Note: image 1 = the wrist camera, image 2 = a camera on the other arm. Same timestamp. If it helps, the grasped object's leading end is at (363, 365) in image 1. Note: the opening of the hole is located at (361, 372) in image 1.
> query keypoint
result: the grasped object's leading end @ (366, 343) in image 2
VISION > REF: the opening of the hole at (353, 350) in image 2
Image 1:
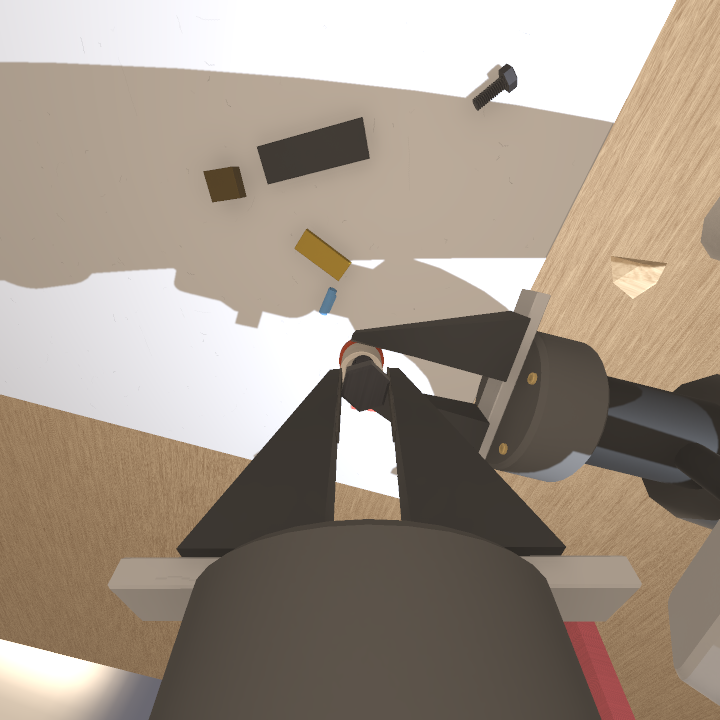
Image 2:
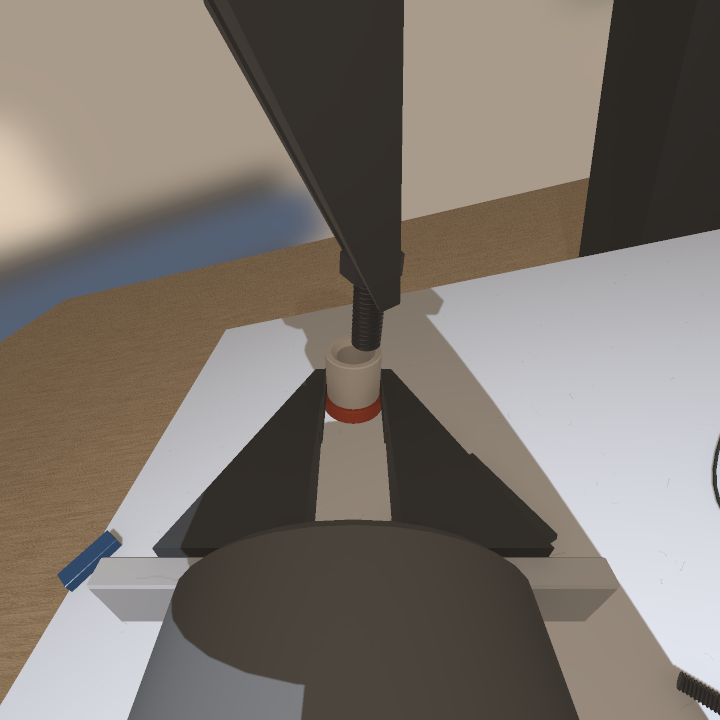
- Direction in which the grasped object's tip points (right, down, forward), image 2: [-0.04, 0.77, 0.63]
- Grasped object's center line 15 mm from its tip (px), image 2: (368, 302)
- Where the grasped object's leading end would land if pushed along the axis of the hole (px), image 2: (365, 350)
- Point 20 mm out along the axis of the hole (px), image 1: (361, 388)

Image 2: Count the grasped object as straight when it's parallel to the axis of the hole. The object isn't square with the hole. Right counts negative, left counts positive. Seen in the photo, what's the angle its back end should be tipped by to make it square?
2°

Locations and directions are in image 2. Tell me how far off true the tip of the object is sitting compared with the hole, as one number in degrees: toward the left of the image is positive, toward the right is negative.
2°
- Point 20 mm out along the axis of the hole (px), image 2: (353, 296)
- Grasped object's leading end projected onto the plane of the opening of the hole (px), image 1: (363, 363)
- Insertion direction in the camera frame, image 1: [0.02, -0.30, 0.95]
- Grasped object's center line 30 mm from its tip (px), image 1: (365, 388)
